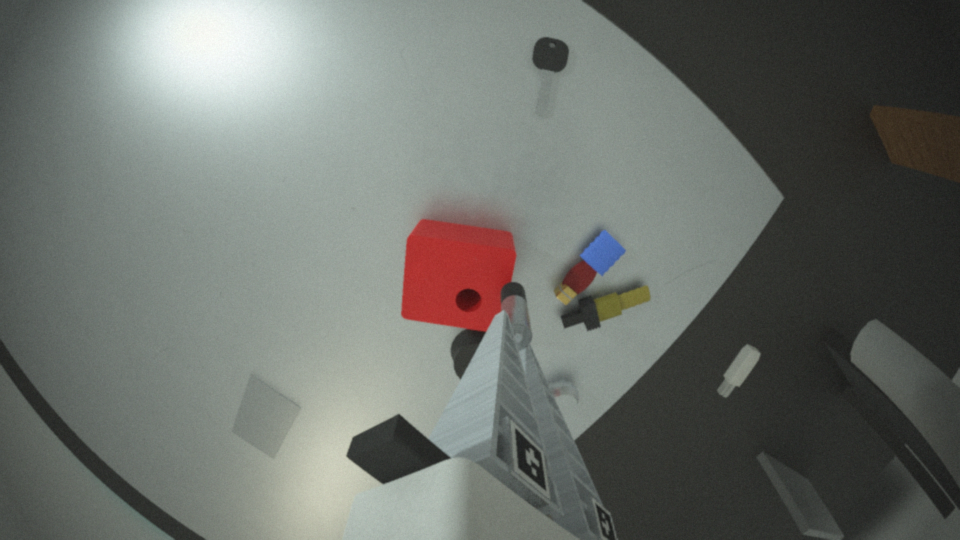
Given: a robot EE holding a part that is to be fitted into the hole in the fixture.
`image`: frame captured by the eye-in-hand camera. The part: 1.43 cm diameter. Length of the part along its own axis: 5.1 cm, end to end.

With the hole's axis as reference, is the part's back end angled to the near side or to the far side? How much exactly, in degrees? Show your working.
If it were straight, the part would be seen about 25° from end-on
It's seen about 24° from end-on
Its back end leans 25 - 24 = 1° to the near side, so its tip points to the far side
So: near side, 1°
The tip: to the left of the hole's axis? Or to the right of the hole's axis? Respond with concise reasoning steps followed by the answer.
Tip at (512, 292), hole at (468, 300)
Gap along the axis ≈ 3.1 mm
Pushed straight in, it lands at (512, 290)
Its miss has a component of 44.1 px right
Scale that way ≈ 1.7 px/mm
Offset = 44.1 / 1.7 = 25.9 mm
So: right
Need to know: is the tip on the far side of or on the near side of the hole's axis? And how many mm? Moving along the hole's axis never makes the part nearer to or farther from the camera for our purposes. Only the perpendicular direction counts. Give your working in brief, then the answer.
Tip at (512, 292), hole at (468, 300)
Gap along the axis ≈ 3.1 mm
Pushed straight in, it lands at (512, 290)
Its miss has a component of 9.9 px to the near side
Scale that way ≈ 1.53 px/mm
Offset = 9.9 / 1.53 = 6.5 mm
So: near side, 6.5 mm
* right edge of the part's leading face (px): (525, 292)
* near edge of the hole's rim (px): (468, 288)
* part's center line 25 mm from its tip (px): (514, 312)
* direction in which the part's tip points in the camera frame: [0.04, -0.35, 0.94]
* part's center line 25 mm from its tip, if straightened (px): (515, 313)
